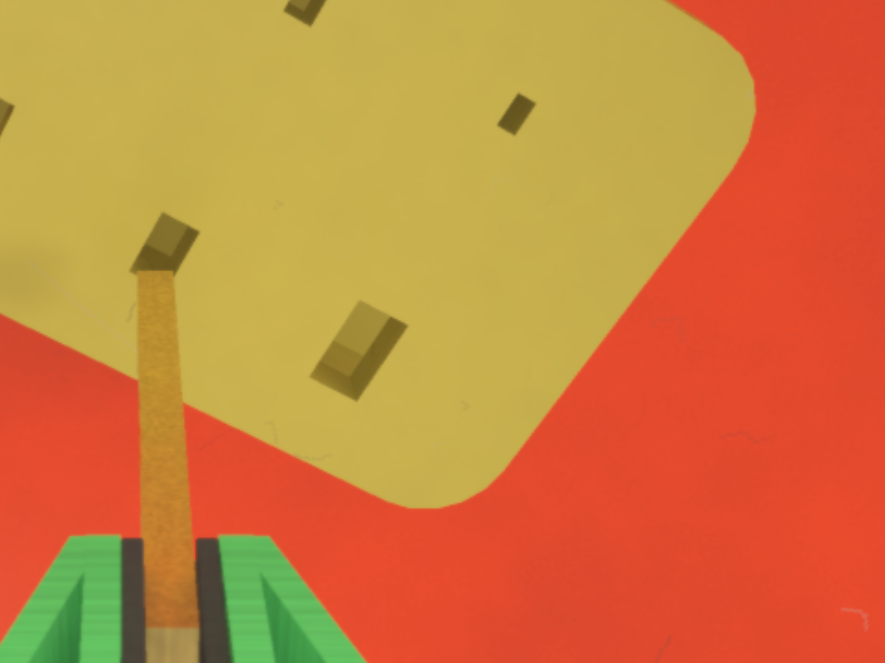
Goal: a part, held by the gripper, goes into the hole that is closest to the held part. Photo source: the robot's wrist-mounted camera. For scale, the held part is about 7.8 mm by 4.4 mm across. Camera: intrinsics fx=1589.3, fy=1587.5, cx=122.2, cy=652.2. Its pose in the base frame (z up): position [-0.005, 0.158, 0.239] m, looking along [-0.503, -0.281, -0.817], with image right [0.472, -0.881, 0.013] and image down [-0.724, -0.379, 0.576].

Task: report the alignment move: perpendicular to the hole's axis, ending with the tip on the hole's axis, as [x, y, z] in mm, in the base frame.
[3.2, 0.1, 0.0]
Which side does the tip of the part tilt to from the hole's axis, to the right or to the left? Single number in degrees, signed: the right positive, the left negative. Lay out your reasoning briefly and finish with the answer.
Tip at [154, 300]
50 mm back along its center line: [163, 496]
If it were straight, that would be at [170, 502]
The difference has a component of 5.9 px to the left
At about 10.26 px/mm, that's 5.9 / 10.26 = 0.6 mm
Its back end leans asin(0.6 / 50) = 1° that way, so its tip points to the right
Answer: 1
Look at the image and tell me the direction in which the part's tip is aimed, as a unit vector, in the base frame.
[-0.01, -0.02, -1.00]
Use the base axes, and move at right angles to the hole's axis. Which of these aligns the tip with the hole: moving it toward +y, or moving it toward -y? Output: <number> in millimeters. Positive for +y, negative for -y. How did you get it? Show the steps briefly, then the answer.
Move to the right ≈ 1.7 mm, along [0.55, -0.83, 0.00]
Move away from the viewer ≈ -2.7 mm, along [-0.83, -0.55, 0.00]
y: 1.7 × -0.83 + -2.7 × -0.55 = 0.1 mm
Answer: 0.1
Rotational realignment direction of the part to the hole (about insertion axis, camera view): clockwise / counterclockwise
clockwise
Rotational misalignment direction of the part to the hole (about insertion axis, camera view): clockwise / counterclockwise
counterclockwise
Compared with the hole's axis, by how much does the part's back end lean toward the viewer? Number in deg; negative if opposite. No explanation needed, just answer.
1
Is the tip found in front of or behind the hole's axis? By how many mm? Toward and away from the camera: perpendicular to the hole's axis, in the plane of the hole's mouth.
behind, 2.7 mm
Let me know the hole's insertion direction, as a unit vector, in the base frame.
[0.00, 0.00, -1.00]
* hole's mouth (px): [164, 251]
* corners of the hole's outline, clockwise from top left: [162, 211], [200, 231], [166, 290], [128, 271]
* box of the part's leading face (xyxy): [136, 270, 173, 330]
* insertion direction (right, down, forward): [-0.01, -0.58, 0.82]
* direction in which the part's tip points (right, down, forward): [0.00, -0.56, 0.83]
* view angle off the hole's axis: 21°
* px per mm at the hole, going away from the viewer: 7.6
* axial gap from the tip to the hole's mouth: 8.9 mm
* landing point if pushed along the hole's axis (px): [152, 273]
